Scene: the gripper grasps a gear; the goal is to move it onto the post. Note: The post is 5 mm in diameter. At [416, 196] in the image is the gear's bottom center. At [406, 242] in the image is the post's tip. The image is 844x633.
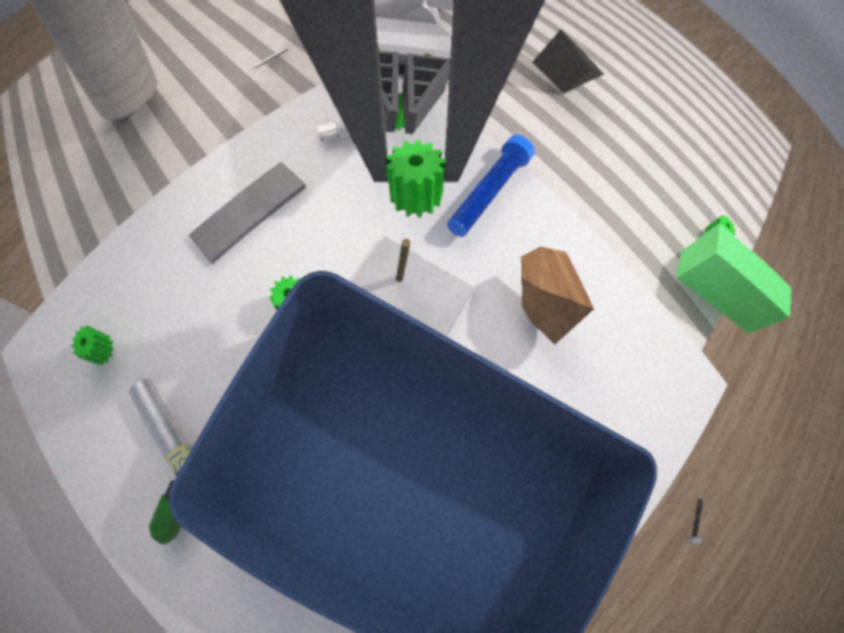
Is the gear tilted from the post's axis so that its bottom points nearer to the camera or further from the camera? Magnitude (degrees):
1° nearer
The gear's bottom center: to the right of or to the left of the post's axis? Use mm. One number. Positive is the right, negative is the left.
0.5
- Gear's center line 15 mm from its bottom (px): [415, 174]
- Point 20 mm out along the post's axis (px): [409, 223]
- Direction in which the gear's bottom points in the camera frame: [0.00, 0.33, 0.95]
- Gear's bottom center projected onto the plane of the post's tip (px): [407, 242]
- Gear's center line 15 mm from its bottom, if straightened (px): [420, 175]
